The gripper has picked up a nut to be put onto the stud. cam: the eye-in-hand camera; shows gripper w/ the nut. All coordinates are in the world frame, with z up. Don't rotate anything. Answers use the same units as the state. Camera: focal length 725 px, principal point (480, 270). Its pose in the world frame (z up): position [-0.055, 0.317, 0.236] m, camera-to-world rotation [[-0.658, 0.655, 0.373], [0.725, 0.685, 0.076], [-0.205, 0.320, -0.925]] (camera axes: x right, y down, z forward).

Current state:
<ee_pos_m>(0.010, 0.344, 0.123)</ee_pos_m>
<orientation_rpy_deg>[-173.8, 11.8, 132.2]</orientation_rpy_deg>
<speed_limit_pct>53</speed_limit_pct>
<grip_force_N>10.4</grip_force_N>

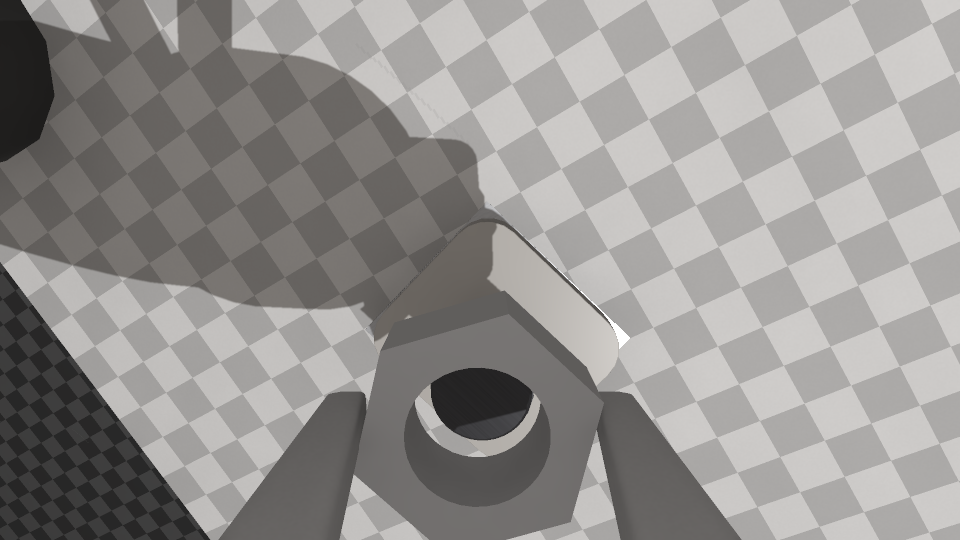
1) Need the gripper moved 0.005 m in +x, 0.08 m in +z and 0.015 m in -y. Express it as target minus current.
(0.005, -0.015, 0.080)
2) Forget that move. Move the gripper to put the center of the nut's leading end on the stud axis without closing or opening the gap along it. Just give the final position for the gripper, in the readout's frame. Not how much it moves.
(0.014, 0.348, 0.124)
